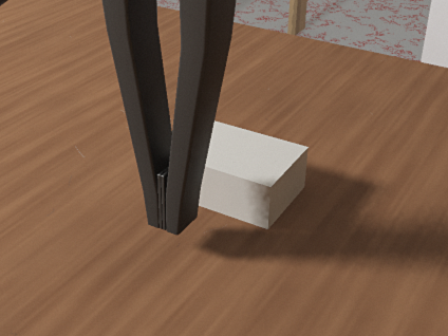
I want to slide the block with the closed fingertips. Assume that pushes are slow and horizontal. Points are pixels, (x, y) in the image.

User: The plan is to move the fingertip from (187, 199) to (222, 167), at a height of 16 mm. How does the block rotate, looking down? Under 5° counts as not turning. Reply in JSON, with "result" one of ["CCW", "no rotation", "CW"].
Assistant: {"result": "no rotation"}
